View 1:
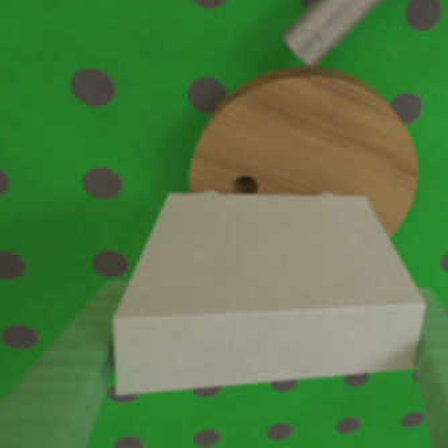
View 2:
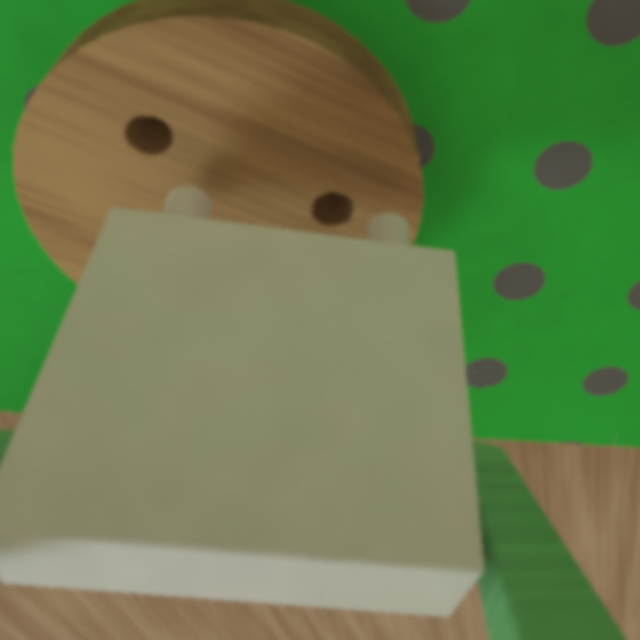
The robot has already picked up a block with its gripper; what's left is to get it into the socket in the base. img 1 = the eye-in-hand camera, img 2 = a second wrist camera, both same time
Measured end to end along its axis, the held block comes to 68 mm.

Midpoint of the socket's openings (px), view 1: (295, 205)
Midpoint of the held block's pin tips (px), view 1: (269, 202)
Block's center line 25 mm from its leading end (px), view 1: (272, 239)
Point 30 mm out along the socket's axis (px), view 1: (299, 257)
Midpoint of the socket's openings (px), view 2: (245, 174)
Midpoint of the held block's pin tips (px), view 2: (290, 213)
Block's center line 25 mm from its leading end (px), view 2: (275, 312)
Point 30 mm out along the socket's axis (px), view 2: (225, 278)
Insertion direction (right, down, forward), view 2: [-0.04, -0.59, 0.81]
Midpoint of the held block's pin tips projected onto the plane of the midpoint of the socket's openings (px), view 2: (292, 197)
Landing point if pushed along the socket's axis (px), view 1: (269, 194)

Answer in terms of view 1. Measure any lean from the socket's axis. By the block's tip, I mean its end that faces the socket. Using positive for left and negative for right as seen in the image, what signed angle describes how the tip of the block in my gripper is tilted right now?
3°

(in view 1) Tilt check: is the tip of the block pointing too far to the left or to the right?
left

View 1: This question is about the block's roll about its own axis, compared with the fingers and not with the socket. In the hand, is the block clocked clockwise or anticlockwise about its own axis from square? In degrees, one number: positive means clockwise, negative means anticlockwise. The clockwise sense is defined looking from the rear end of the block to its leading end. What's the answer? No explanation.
-1

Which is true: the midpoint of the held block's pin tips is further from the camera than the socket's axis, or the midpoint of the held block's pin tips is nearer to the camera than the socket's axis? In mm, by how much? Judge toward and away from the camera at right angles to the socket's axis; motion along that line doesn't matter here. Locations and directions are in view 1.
5 mm nearer

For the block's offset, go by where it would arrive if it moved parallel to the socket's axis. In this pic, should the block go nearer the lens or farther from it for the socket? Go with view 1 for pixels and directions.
Farther

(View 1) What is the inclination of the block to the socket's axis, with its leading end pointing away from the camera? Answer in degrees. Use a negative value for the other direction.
6

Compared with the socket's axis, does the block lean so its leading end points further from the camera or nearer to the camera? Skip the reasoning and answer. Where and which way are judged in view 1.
Further

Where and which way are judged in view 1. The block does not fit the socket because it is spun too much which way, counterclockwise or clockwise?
counterclockwise

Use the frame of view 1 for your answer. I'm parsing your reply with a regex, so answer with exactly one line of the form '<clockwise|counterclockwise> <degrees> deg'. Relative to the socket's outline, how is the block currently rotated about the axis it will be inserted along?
counterclockwise 20 deg

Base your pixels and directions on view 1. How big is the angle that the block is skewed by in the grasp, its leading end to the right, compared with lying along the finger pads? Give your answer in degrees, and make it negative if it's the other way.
-5
